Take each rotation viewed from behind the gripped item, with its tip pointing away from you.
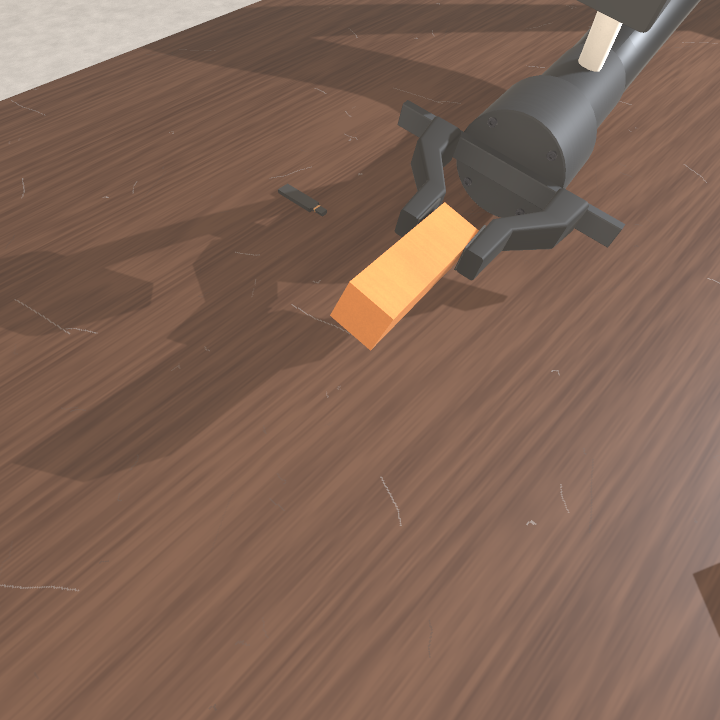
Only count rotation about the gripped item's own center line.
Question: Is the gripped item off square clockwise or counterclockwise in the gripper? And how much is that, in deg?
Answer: 9° counterclockwise

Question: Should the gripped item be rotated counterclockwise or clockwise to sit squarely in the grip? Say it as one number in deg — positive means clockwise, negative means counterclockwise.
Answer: 9
